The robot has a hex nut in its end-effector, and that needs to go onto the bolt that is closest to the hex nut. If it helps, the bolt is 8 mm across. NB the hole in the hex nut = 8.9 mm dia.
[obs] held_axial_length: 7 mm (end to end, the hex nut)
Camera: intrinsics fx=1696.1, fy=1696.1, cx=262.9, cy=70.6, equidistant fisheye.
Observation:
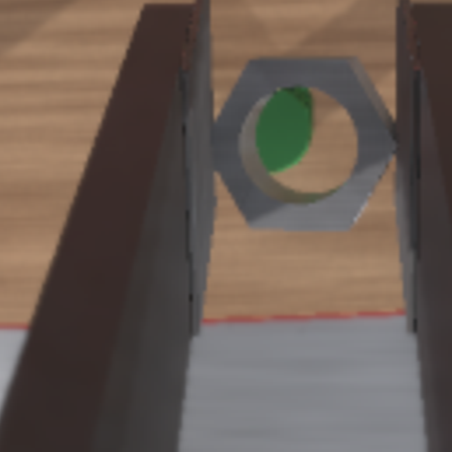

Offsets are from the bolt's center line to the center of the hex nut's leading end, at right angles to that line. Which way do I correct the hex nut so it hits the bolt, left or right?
left
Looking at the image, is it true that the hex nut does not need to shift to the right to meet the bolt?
Yes
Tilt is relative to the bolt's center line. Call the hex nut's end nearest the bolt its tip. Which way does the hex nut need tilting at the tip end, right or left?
Left
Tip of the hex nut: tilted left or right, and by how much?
Right by 8°
